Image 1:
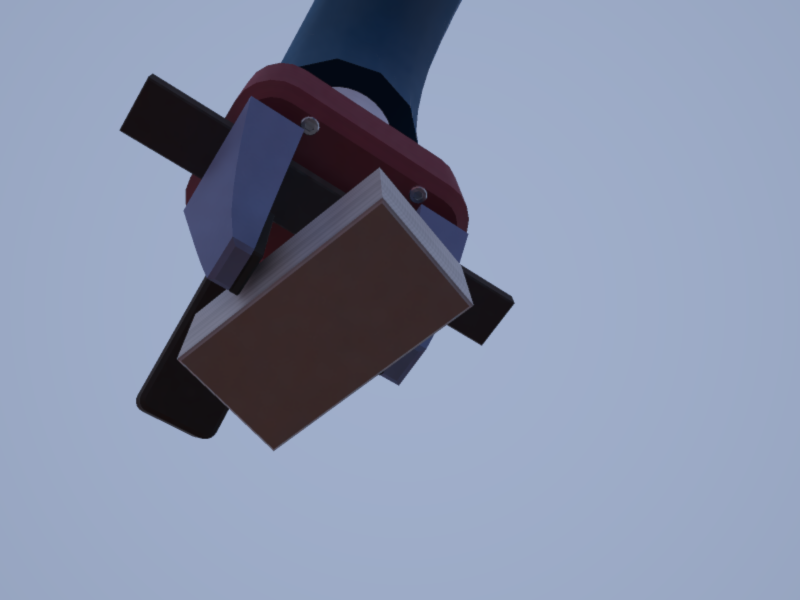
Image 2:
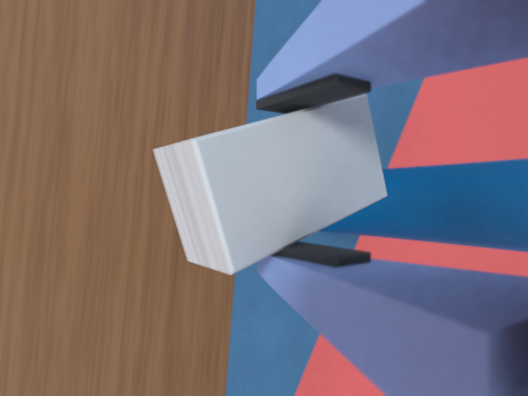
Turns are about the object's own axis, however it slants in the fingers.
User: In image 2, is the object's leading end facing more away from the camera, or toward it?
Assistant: away

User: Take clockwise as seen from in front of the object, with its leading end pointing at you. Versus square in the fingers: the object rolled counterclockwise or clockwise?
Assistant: clockwise

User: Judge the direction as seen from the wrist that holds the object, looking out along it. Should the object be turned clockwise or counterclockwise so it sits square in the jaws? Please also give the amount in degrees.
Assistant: 18 degrees clockwise

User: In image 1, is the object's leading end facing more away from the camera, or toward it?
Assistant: toward
